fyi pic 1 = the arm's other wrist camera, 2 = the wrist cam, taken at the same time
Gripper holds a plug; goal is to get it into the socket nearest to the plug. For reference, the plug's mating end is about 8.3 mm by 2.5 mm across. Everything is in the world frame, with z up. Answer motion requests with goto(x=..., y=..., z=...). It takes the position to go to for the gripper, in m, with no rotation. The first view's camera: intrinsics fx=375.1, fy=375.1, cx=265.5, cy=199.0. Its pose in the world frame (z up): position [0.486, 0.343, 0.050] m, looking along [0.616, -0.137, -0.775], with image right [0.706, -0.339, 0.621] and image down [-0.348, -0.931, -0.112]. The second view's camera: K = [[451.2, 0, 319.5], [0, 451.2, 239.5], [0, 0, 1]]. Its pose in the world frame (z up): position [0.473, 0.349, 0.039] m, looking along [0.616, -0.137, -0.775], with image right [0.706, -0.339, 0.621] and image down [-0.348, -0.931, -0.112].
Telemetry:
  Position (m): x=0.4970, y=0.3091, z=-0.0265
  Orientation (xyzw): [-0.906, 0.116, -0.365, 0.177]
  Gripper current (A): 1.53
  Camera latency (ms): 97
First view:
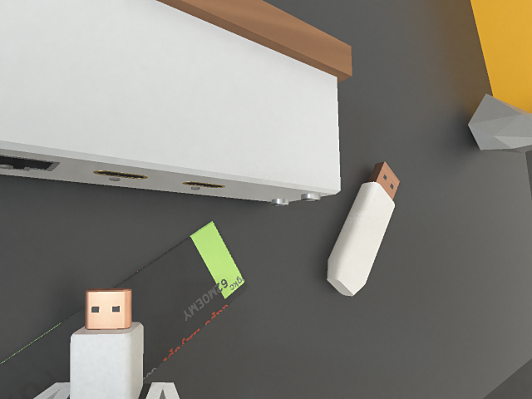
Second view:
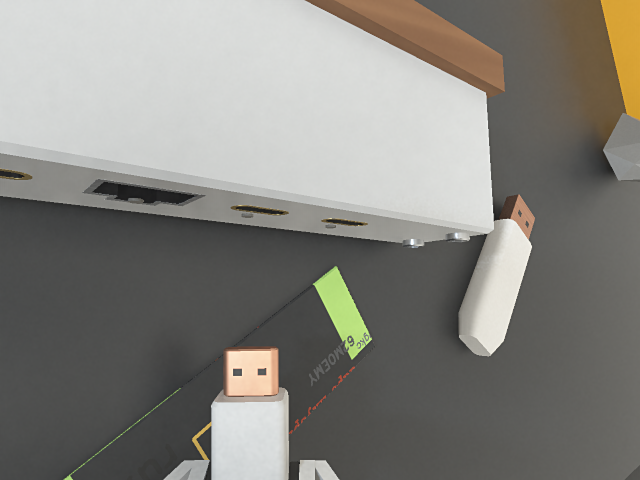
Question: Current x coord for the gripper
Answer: 0.4970 m

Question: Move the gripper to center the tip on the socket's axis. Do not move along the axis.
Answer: goto(x=0.4981, y=0.3086, z=-0.0263)

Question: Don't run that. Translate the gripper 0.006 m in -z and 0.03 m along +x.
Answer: goto(x=0.5270, y=0.3091, z=-0.0325)
